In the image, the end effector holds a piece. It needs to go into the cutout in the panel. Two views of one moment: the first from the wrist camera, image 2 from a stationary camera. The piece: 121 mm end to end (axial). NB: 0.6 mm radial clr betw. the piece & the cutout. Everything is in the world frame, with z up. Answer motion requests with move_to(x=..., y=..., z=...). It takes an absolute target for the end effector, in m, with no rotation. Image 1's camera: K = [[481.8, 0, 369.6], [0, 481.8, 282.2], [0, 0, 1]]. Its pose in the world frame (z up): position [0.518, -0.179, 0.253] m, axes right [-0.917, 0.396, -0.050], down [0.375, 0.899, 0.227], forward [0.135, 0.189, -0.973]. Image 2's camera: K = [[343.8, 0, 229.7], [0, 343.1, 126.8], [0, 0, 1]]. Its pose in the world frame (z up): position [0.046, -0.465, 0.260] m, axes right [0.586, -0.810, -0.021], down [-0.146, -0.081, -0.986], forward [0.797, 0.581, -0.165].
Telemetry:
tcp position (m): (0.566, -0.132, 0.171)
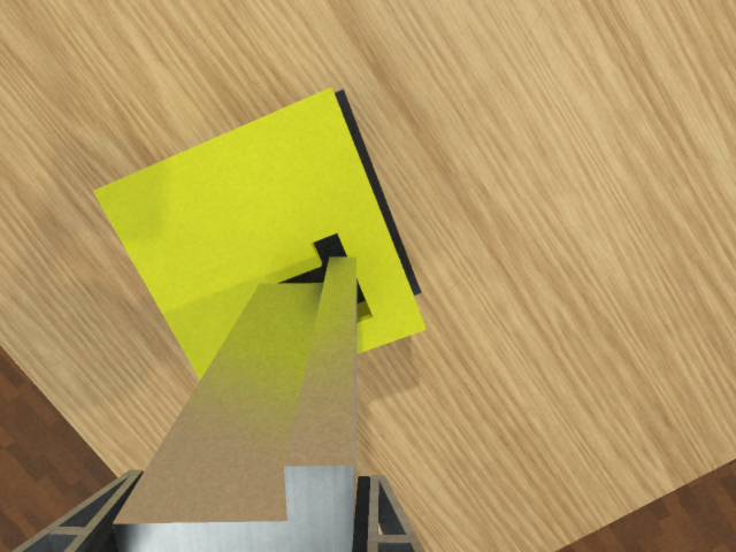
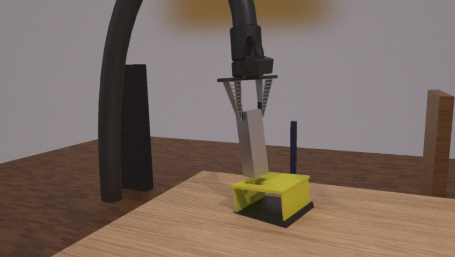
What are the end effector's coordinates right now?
(0.566, -0.132, 0.171)
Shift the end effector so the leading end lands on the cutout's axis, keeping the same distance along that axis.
move_to(x=0.566, y=-0.133, z=0.171)
